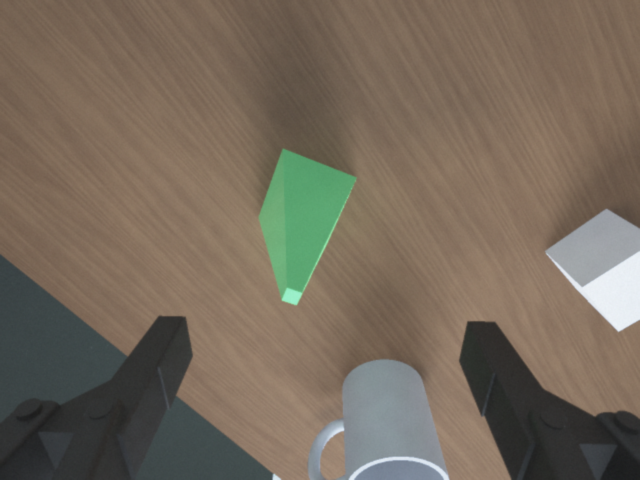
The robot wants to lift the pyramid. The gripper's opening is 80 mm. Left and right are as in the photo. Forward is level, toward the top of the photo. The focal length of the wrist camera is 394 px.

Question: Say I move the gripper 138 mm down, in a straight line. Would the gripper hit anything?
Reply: Yes
